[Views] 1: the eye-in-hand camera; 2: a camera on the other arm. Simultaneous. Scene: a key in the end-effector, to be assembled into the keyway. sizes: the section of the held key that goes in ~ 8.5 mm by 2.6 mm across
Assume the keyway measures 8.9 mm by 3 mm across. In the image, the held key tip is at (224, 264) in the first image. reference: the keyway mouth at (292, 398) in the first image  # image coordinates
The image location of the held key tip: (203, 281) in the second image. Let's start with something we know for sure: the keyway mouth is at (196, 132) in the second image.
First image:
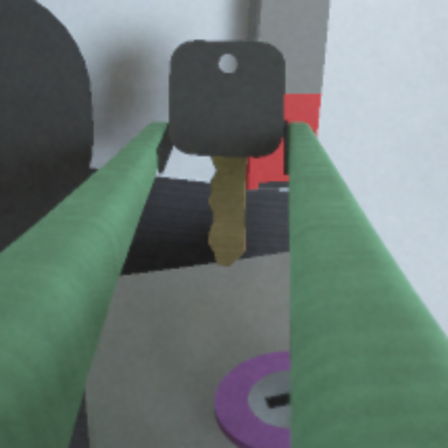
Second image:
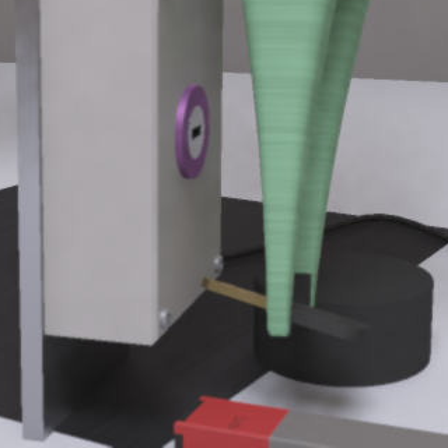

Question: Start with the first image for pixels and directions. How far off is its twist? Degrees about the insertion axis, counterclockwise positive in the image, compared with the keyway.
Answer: -17.1
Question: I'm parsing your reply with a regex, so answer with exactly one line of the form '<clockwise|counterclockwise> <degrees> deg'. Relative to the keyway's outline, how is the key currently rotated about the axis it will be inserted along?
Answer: clockwise 17.1 deg
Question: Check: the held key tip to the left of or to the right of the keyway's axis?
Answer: Left
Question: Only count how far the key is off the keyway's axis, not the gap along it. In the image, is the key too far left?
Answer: Yes
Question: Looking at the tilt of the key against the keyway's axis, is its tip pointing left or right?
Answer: Left
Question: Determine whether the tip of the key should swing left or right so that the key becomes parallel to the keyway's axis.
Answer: Right
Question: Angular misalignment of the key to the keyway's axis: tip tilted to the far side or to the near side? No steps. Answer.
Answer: Near side
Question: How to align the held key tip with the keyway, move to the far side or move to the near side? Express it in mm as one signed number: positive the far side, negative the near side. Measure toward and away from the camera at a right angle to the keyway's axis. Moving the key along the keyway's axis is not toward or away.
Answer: -41
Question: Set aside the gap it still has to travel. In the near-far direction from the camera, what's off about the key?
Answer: It's too far from the camera.
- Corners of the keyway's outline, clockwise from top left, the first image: (263, 397), (315, 386), (321, 398), (268, 409)
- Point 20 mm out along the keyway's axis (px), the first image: (292, 299)
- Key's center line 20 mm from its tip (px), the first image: (225, 173)
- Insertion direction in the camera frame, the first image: [0.01, 0.96, 0.29]
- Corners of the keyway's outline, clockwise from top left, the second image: (191, 129), (201, 124), (201, 134), (191, 140)
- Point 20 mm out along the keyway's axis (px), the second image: (267, 136)
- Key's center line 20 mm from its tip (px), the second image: (269, 303)
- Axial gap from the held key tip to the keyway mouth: 2 mm
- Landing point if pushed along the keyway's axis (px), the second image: (197, 281)
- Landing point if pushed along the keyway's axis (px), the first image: (224, 271)
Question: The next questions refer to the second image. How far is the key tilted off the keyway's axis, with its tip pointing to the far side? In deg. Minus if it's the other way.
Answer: 3.1
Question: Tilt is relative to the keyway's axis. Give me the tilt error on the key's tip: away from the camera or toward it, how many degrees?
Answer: Away from the camera, 3.1°
